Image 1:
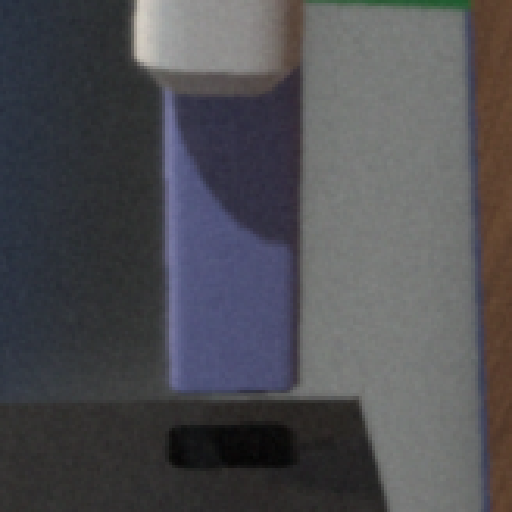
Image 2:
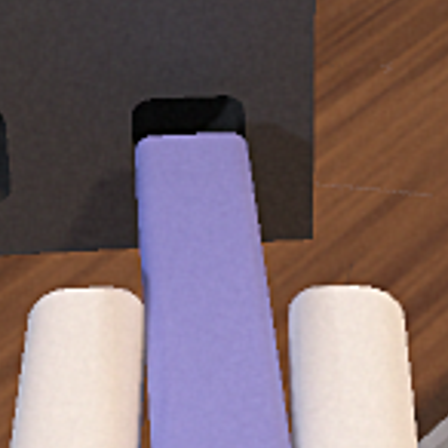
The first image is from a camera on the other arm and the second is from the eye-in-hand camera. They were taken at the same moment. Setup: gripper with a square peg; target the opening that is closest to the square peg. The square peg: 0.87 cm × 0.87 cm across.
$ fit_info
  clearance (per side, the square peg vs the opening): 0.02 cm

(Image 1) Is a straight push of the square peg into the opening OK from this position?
Yes. It's lined up and straight, so push it straight in.
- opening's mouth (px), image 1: (232, 445)
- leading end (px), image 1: (233, 375)
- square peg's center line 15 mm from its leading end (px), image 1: (232, 156)
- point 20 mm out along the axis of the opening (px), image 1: (233, 158)
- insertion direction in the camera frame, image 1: [0.02, 0.90, 0.43]
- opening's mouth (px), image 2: (189, 146)
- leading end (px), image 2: (192, 180)
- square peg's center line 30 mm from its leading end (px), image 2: (215, 413)
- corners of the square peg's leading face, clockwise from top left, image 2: (134, 134), (246, 129), (247, 224), (138, 229)
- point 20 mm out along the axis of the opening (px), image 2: (204, 286)
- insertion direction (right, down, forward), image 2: [-0.10, -0.56, 0.82]
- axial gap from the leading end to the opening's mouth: 5.1 mm
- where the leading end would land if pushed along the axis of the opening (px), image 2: (188, 147)
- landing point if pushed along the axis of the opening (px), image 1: (233, 446)
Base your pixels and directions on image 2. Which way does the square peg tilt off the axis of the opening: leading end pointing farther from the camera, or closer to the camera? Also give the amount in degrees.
0°
